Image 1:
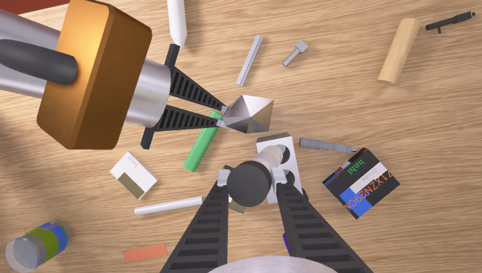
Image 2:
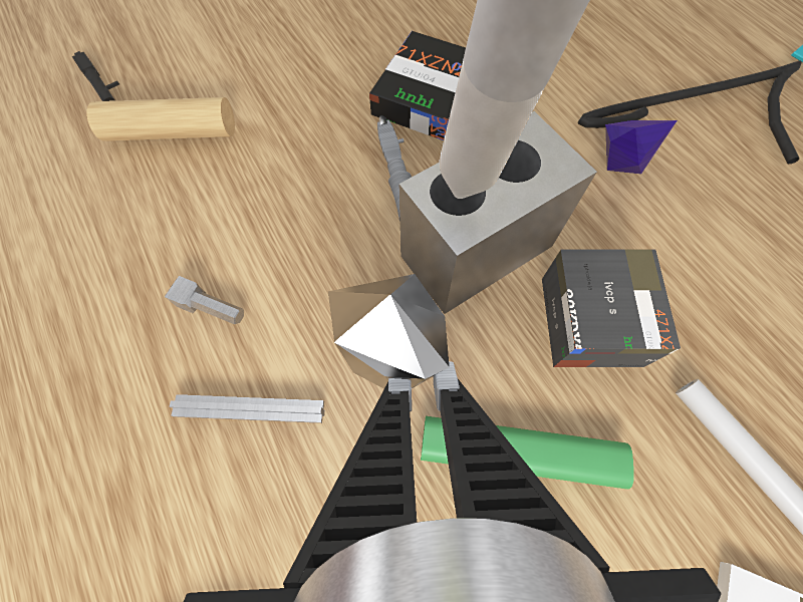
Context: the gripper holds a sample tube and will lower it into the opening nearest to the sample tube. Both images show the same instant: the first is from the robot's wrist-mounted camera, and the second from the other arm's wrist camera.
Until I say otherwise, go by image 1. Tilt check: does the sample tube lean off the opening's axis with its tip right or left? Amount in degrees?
right, 9.6°
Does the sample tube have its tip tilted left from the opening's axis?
no
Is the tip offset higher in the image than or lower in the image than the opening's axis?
higher
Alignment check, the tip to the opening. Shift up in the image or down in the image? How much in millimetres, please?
down, 2.8 mm
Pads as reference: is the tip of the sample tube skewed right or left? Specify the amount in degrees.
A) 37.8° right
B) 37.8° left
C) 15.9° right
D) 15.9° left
C
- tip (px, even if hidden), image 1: (274, 152)
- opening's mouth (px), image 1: (279, 154)
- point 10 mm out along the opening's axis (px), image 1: (280, 155)
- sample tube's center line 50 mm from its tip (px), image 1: (267, 161)
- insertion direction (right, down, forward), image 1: [0.09, -0.09, 0.99]
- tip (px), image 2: (459, 192)
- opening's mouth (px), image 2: (457, 191)
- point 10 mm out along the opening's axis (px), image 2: (460, 175)
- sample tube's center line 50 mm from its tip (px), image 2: (493, 102)
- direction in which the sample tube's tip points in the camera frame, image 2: [-0.06, 0.24, 0.97]
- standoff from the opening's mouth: 8.5 mm
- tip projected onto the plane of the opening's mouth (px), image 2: (457, 205)
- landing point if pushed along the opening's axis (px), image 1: (274, 151)
